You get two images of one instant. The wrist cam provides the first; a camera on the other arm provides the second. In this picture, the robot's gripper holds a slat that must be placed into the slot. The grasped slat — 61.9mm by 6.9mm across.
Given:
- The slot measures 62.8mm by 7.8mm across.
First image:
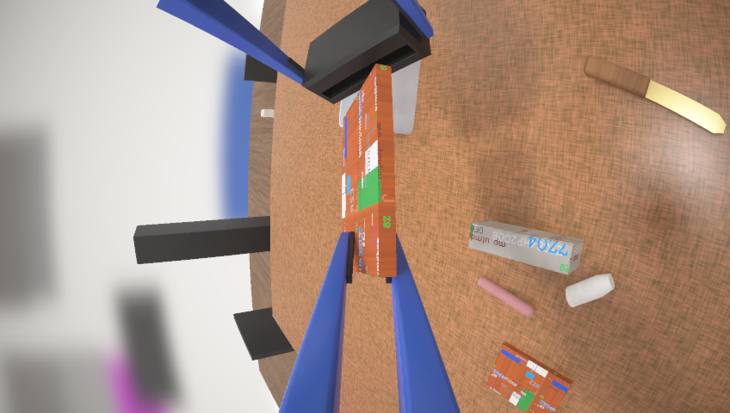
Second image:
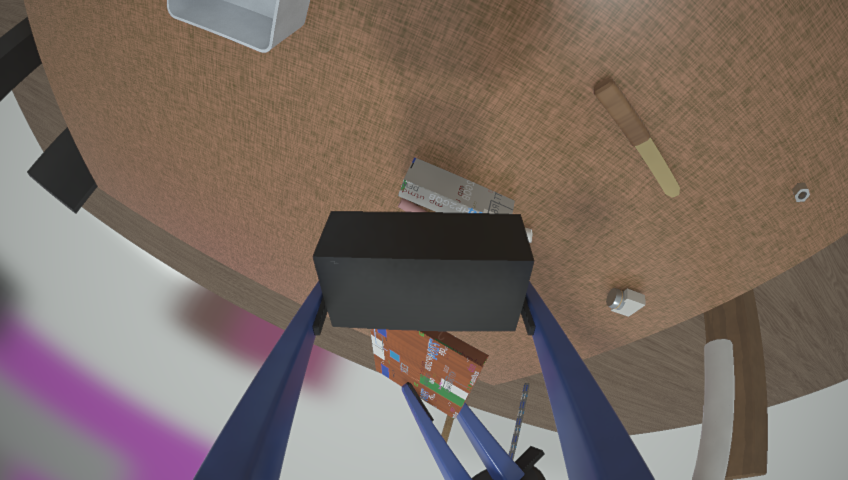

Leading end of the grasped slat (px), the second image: x=425, y=327
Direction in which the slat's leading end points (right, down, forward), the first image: [0.00, -0.99, 0.14]
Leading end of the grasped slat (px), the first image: x=363, y=96
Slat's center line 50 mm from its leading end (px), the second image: x=420, y=369
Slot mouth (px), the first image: x=364, y=74
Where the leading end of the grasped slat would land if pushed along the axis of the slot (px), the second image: x=425, y=305
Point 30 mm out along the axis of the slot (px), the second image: x=426, y=345

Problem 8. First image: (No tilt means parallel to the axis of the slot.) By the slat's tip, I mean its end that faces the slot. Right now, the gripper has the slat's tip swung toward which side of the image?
Left

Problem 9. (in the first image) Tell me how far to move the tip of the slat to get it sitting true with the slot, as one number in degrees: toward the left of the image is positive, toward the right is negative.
-3°

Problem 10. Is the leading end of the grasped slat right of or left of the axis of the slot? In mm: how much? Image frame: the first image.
Left, 0.1 mm
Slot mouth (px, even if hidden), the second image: x=425, y=305

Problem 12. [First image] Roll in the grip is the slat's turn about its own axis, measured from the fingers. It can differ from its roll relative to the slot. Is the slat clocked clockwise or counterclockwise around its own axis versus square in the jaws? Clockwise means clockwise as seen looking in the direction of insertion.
Clockwise
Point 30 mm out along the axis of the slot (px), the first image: x=362, y=119
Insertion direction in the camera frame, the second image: [-0.01, -0.78, -0.63]

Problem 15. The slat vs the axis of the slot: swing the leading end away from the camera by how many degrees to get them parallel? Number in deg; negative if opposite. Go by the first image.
9

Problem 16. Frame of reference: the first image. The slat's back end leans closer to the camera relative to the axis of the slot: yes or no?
No
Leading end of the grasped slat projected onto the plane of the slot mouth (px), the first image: x=364, y=74
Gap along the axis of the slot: 15.1 mm

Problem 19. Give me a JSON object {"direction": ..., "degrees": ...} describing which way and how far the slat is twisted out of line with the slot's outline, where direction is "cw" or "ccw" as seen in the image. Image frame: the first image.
{"direction": "ccw", "degrees": 30}

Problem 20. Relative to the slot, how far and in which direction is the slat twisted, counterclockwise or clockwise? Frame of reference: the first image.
It's twisted 30° counterclockwise.
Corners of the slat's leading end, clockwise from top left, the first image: x=375, y=63, x=390, y=66, x=354, y=119, x=343, y=118

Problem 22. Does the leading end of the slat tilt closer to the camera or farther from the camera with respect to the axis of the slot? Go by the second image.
Closer

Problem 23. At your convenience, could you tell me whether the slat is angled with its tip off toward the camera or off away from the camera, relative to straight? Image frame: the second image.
Toward
